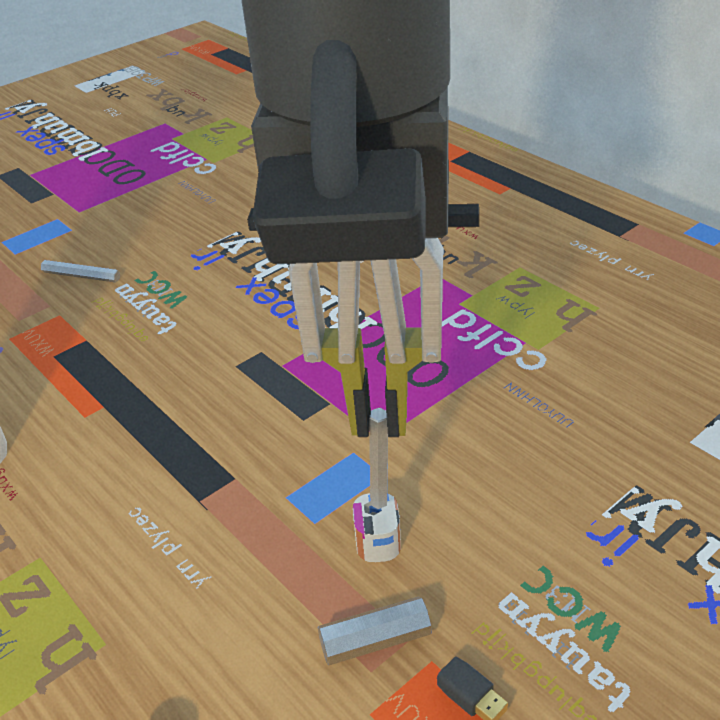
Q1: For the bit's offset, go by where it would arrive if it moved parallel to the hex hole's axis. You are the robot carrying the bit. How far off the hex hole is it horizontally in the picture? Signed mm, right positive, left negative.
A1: +3.3 mm

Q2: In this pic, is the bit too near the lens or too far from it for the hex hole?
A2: Too near

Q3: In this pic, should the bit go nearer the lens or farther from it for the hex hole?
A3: Farther

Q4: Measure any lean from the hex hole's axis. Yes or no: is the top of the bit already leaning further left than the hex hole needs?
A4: no

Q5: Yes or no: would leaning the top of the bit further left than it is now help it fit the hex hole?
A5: yes

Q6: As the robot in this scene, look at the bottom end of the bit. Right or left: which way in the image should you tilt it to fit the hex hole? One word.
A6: right

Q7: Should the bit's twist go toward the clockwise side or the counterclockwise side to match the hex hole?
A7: counterclockwise

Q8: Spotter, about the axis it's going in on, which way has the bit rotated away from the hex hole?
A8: Clockwise

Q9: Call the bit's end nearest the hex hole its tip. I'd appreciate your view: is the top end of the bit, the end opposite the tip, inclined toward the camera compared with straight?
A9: Yes

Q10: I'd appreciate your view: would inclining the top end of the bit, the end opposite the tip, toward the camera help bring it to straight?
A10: No

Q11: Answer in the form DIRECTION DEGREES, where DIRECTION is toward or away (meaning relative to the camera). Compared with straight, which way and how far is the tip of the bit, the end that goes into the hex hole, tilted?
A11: away 3
